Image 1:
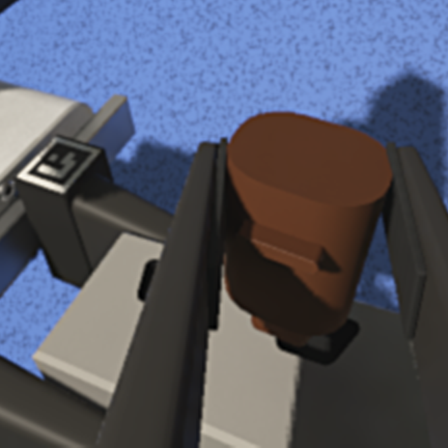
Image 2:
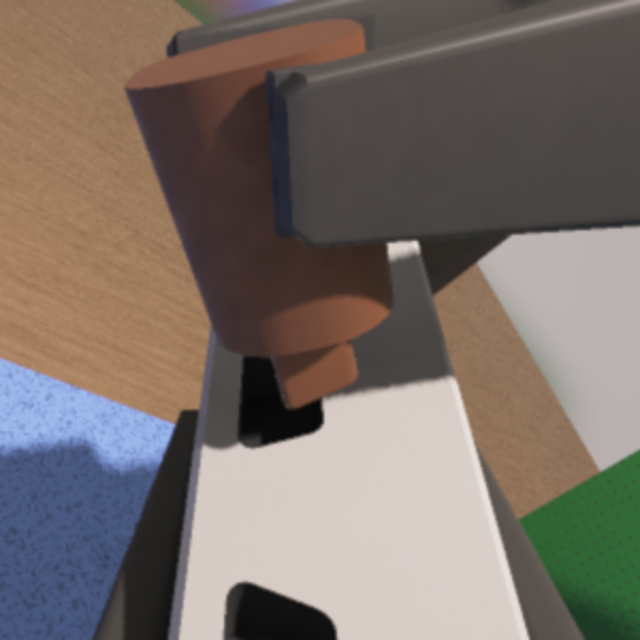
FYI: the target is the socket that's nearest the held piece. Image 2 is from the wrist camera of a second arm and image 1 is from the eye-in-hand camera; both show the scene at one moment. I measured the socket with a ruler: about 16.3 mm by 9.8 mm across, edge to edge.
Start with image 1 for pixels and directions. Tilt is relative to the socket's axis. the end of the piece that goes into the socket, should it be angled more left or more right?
right
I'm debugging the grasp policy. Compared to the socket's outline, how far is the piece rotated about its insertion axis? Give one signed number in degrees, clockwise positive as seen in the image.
-5°
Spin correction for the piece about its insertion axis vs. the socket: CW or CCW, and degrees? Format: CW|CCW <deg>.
CW 5
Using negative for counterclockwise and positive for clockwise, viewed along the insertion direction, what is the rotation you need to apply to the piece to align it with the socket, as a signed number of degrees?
+5°
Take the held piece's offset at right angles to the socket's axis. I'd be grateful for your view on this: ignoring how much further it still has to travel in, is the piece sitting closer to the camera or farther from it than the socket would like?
closer
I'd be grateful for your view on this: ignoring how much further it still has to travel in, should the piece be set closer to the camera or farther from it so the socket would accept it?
farther
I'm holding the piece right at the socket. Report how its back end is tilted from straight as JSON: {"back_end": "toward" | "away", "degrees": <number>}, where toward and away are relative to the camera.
{"back_end": "away", "degrees": 5}
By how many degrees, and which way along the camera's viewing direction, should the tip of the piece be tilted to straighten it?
5° away from the camera
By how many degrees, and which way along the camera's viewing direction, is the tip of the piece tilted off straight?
5° toward the camera
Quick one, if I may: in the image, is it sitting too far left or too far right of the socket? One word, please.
left
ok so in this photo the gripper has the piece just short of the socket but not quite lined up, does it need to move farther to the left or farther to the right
farther to the right
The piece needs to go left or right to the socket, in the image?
Right
